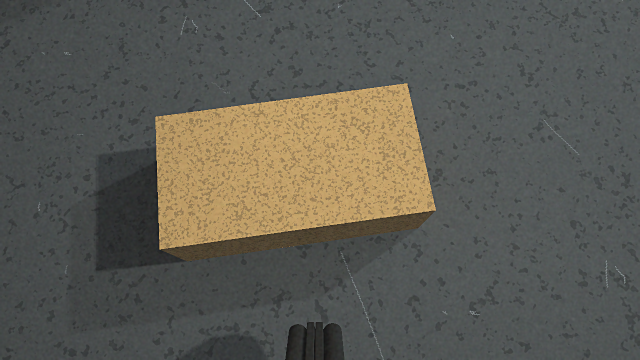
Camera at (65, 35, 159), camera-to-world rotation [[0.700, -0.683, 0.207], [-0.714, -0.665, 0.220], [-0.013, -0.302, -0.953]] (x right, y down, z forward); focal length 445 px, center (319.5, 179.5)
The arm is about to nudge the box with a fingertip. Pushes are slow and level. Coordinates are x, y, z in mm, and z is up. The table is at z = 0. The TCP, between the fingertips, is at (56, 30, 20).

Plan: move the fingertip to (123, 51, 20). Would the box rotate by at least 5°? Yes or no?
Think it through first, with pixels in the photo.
The push goes from (316, 356) to (413, 153).
In the photo, it goes mostly up.
The center of mass is at (293, 175). Projected to the push's height, it's at (292, 169).
The push's line passes right of the center of mass.
Pushing up, right of the center of mass, turns it counterclockwise.
Answer: Yes
